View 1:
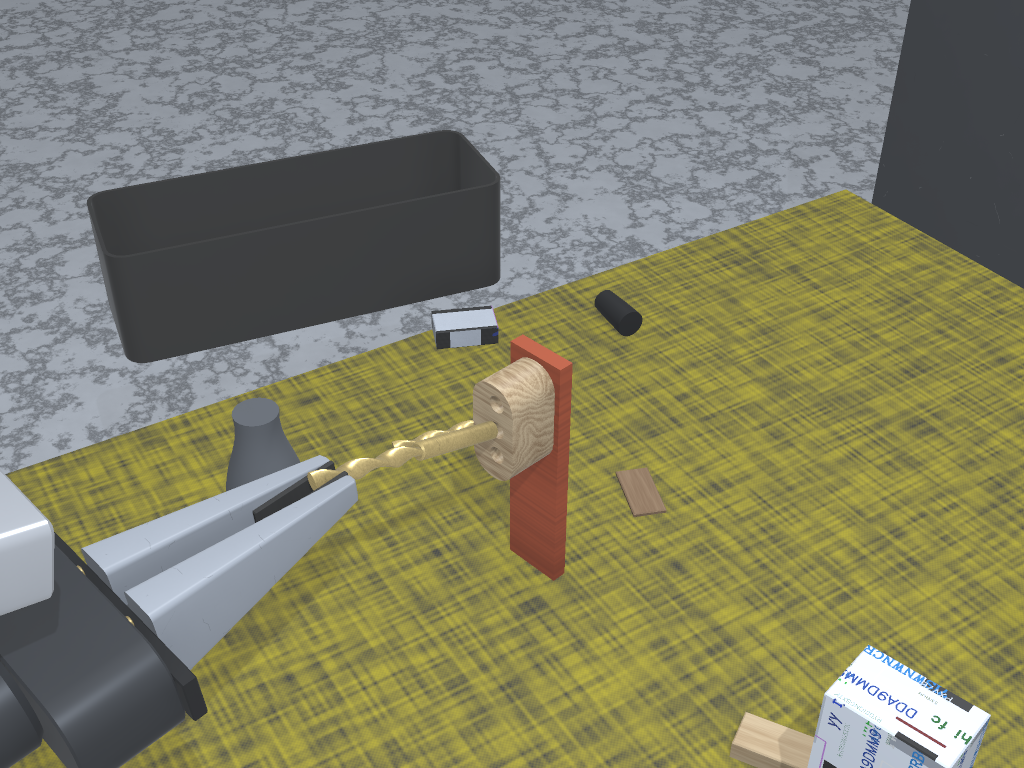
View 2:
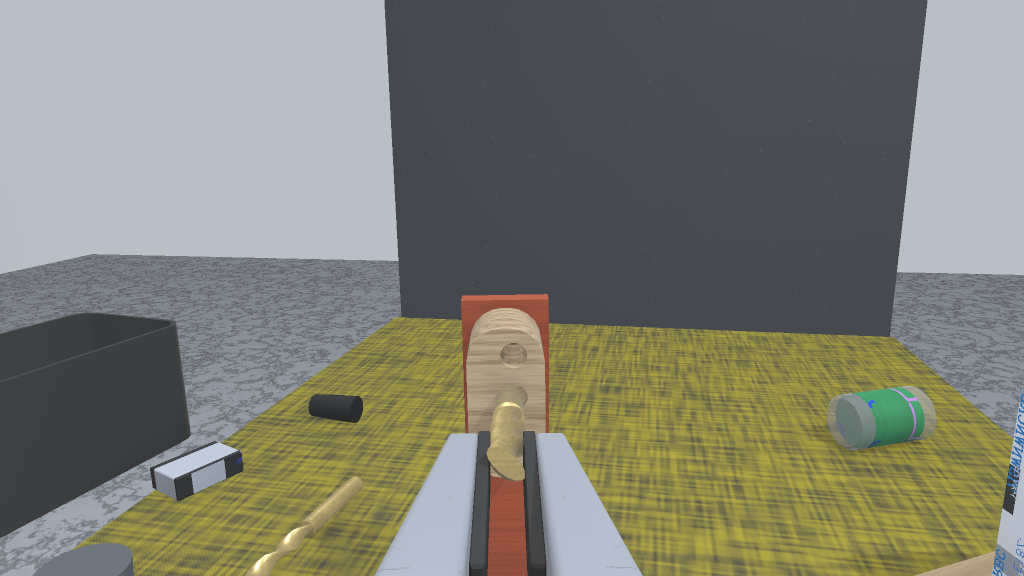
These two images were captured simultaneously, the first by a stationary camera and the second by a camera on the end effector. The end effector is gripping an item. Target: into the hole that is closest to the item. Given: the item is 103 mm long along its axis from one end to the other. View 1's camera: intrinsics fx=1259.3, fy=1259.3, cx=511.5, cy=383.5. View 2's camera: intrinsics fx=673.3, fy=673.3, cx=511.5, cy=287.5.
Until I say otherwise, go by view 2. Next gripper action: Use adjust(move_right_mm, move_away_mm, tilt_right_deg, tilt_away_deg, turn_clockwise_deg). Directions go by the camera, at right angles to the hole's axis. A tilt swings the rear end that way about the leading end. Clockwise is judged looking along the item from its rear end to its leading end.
adjust(1.7, 0.1, 0, 16, 0)
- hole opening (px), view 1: [496, 430]
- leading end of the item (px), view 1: [492, 429]
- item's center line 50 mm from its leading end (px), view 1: [410, 453]
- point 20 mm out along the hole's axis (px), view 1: [464, 449]
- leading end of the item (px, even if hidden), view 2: [509, 398]
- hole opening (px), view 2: [514, 397]
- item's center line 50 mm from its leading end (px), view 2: [508, 420]
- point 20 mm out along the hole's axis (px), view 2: [515, 422]
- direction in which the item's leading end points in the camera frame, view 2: [0.00, 0.05, 1.00]
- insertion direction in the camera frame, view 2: [-0.01, -0.22, 0.98]
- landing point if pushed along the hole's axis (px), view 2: [509, 397]
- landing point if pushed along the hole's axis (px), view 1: [494, 428]
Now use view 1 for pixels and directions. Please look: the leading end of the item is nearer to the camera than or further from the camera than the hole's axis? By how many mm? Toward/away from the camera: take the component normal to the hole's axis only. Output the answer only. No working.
further, 1.1 mm
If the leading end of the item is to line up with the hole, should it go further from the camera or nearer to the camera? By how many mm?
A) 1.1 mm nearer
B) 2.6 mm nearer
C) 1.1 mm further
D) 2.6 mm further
A
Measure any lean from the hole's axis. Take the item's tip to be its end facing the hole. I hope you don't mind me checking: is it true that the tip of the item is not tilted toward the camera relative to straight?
Yes
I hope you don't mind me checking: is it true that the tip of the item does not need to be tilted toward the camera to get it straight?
No
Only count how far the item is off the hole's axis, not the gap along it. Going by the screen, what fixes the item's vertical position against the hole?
Bring it lower
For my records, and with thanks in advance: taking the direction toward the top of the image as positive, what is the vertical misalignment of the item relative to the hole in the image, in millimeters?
+1.3 mm
